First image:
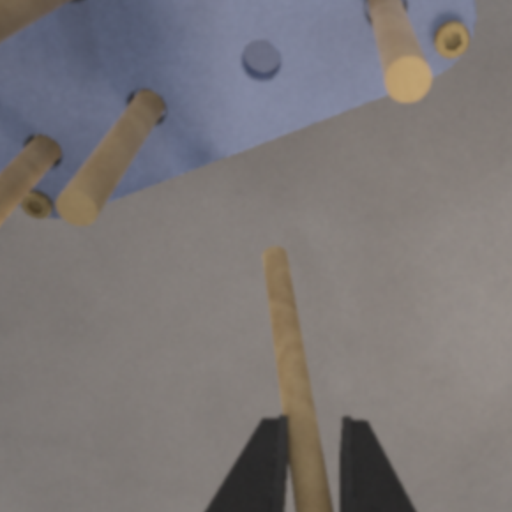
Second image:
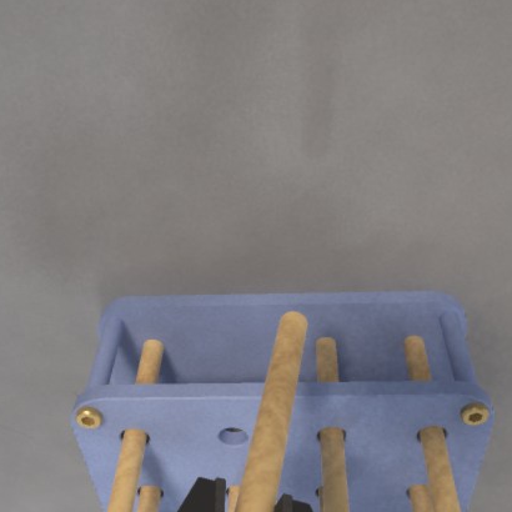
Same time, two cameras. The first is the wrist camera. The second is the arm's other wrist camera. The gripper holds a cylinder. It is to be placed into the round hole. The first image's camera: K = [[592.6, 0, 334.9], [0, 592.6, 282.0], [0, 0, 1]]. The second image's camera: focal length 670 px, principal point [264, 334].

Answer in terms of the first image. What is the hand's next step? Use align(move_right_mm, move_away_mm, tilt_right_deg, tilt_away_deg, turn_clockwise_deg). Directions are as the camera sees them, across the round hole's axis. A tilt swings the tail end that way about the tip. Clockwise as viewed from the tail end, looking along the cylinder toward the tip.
align(-10.2, -40.1, -11, -3, 0)
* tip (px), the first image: [274, 255]
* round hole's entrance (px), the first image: [260, 60]
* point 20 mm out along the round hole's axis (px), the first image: [247, 99]
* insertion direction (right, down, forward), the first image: [0.00, -0.60, 0.80]
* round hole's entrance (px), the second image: [232, 437]
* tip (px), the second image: [293, 323]
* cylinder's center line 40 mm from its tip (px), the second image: [262, 471]
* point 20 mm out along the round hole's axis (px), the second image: [227, 510]
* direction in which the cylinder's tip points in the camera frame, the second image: [0.15, -0.57, 0.81]
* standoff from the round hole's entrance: 2 mm
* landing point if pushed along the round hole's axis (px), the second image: [293, 317]
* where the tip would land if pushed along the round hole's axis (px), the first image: [275, 251]
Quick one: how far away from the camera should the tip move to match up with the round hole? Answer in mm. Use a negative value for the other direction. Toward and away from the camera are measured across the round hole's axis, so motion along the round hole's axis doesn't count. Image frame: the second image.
39
